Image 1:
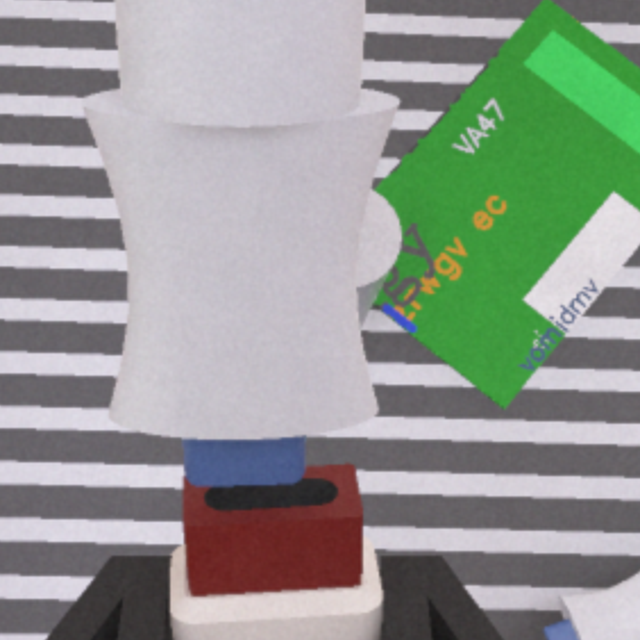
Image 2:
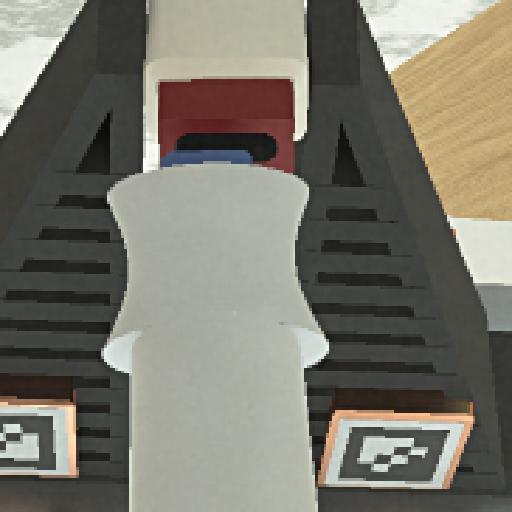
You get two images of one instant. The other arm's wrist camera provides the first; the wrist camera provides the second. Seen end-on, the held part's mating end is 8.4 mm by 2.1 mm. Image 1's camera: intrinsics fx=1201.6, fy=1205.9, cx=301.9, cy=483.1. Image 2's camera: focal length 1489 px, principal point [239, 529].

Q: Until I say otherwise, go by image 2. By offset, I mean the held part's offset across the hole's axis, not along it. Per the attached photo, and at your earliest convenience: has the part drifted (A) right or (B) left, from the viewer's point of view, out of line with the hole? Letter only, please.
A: B
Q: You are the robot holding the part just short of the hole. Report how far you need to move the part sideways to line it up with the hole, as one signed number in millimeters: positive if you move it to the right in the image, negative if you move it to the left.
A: +2 mm
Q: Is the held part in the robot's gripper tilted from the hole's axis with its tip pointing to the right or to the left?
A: left
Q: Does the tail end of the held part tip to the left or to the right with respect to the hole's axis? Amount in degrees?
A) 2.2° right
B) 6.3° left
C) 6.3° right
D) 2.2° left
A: A
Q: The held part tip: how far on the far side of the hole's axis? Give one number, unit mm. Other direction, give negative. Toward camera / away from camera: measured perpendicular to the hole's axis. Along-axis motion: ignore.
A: 0
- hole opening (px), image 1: [271, 494]
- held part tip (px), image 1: [244, 476]
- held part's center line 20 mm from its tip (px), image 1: [242, 207]
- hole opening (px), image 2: [226, 148]
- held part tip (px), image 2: [206, 159]
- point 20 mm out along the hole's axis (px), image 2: [225, 286]
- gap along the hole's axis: 2 mm
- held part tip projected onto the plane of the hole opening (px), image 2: [207, 148]
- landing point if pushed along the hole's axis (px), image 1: [246, 496]
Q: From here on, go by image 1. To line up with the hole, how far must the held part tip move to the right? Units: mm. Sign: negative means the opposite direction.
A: 2
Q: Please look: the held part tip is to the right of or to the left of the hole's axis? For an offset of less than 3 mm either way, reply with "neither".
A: neither
